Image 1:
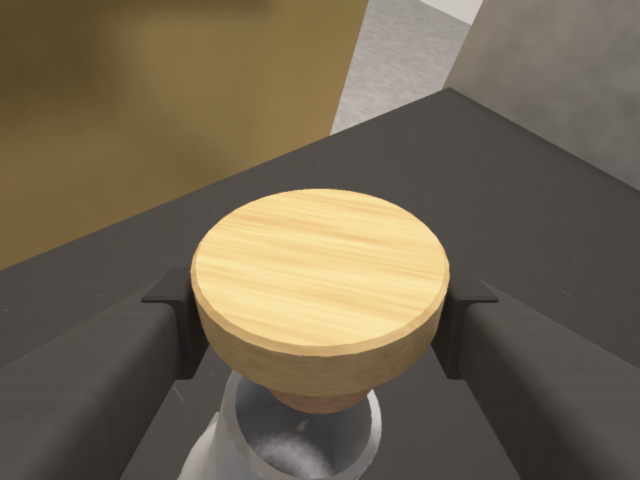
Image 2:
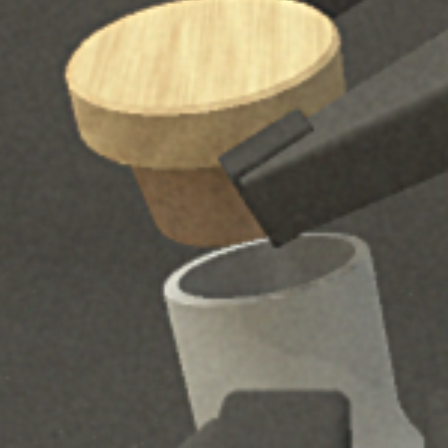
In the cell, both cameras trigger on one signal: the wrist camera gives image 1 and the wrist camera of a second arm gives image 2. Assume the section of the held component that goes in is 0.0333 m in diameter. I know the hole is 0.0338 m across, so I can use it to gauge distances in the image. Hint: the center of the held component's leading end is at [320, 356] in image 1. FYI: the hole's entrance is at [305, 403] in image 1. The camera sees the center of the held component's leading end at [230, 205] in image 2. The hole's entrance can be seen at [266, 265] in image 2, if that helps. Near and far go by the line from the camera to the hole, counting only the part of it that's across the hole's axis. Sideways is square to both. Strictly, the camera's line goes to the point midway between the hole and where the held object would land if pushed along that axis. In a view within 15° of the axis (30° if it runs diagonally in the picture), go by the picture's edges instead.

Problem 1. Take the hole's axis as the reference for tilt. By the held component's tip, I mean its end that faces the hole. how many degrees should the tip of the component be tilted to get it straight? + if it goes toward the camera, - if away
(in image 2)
+16°

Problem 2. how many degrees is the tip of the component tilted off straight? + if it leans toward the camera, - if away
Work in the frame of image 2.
-16°

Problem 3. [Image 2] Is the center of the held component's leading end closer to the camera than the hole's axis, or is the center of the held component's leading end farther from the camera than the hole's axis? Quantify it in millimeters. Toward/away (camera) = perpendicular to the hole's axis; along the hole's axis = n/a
Closer, 0.8 mm

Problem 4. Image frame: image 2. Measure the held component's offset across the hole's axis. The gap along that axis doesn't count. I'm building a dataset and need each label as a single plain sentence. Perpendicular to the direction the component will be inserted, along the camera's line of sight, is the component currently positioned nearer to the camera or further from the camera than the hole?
It is positioned nearer to the camera.

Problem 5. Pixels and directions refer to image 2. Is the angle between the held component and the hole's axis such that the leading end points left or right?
Left
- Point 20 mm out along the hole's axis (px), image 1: [329, 353]
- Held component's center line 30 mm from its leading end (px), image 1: [320, 255]
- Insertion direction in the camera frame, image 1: [-0.27, 0.77, 0.58]
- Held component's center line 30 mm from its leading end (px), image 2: [203, 54]
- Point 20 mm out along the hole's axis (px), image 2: [244, 162]
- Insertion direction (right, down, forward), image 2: [0.17, 0.93, 0.32]
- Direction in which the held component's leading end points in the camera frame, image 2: [0.09, 0.82, 0.56]
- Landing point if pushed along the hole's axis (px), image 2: [245, 271]
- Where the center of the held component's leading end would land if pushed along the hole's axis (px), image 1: [305, 387]

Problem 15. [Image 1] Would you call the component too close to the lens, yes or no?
No

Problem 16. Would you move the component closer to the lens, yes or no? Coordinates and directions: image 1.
Yes
